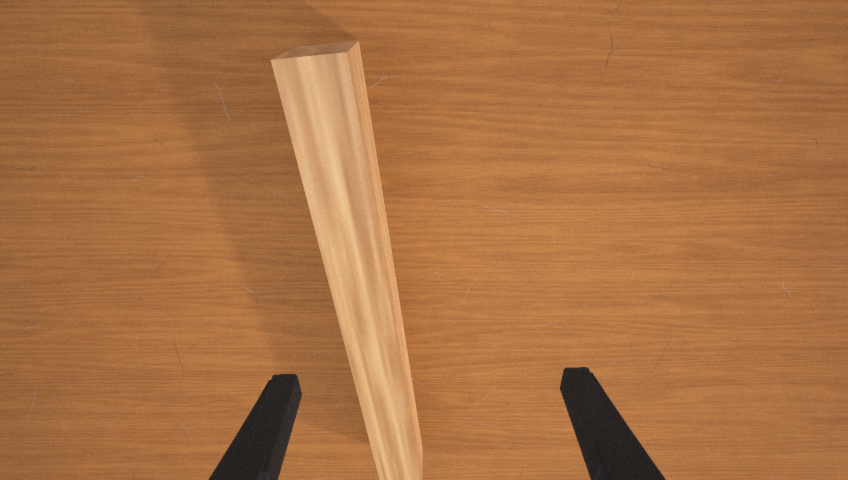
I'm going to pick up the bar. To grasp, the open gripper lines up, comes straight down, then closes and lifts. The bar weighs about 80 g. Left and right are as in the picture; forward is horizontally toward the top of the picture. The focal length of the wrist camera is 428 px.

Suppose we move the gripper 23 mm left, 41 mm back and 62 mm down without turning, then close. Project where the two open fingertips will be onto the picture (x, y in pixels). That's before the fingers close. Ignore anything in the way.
(296, 332) and (450, 328)

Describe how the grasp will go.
It's held firmly, and lifts cleanly.

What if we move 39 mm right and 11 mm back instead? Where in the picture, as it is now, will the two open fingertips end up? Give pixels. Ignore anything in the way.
(456, 410) and (704, 405)

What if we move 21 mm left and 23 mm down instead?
(247, 321) and (467, 316)

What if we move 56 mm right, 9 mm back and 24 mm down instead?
(505, 339) and (716, 334)
